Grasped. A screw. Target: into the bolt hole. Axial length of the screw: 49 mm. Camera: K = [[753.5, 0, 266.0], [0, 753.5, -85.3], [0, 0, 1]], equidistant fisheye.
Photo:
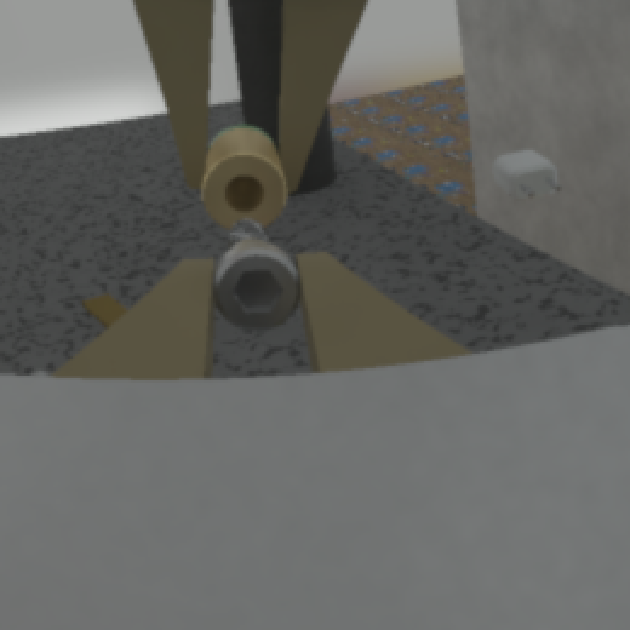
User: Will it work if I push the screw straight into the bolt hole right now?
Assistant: No. Swing the screw's rear end 9.3 deg farther from the camera, pivoting on its tip. Shift the screw 5.7 mm closer to the camera. Then push it straight in.
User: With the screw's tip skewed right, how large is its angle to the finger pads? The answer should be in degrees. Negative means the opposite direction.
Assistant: -1.6
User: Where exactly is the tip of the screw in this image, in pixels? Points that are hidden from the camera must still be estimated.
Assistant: (247, 237)
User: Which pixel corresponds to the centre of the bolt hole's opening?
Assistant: (244, 193)
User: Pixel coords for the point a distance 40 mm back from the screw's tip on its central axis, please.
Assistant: (255, 278)
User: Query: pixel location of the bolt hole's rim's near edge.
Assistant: (243, 175)
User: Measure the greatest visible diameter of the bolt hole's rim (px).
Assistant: 39 px
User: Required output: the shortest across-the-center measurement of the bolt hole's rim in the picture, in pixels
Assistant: 37 px
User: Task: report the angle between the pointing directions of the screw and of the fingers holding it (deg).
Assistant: 14.8 deg
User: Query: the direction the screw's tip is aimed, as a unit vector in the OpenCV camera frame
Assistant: [-0.05, 0.26, 0.96]
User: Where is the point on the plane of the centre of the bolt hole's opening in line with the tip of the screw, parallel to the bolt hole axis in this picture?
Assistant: (246, 218)
